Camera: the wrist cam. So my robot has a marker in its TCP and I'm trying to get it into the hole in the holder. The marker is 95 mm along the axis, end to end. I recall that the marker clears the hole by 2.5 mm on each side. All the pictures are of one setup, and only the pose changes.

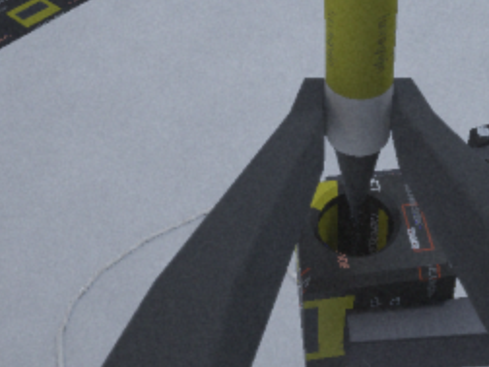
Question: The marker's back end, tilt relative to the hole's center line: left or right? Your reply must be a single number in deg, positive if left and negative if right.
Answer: 0
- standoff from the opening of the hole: 0.2 mm

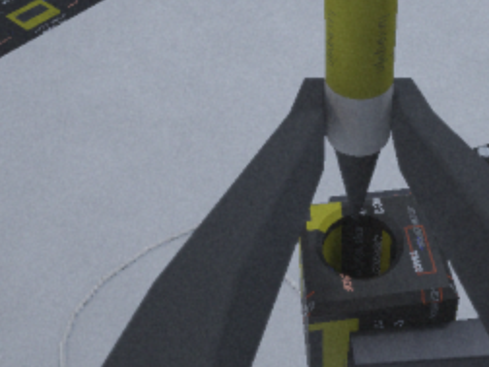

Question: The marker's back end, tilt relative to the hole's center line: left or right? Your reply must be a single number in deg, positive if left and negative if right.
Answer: 0
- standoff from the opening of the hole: 8.1 mm

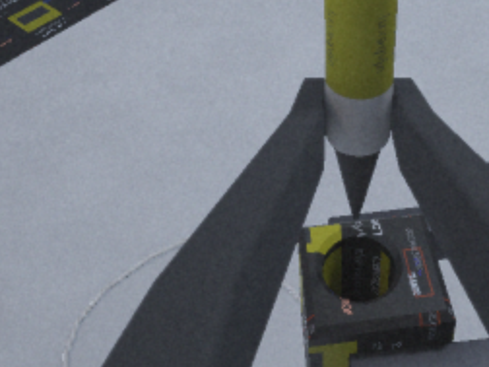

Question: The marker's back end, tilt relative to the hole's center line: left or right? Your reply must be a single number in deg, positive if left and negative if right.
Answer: 0
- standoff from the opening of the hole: 16.6 mm

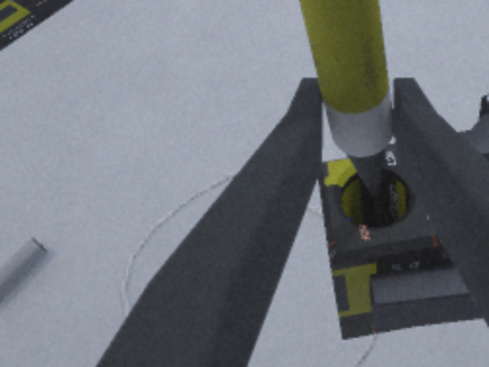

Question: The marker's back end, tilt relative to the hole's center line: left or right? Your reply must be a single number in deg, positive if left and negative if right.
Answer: 3
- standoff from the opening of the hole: 8.6 mm

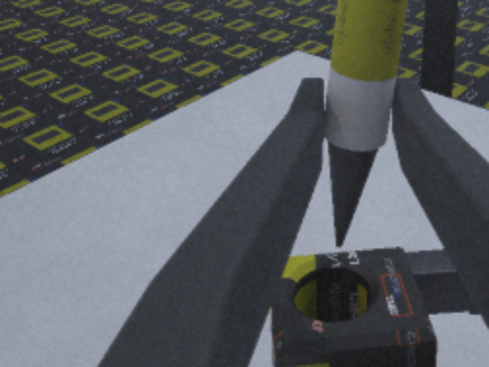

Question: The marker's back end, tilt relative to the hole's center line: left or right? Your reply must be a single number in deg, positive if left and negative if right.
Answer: -7
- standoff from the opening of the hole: 13.7 mm

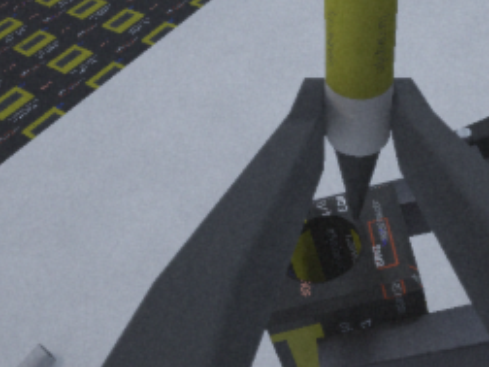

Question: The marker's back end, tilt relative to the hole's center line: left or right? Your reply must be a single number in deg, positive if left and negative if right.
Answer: -11
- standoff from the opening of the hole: 0.3 mm
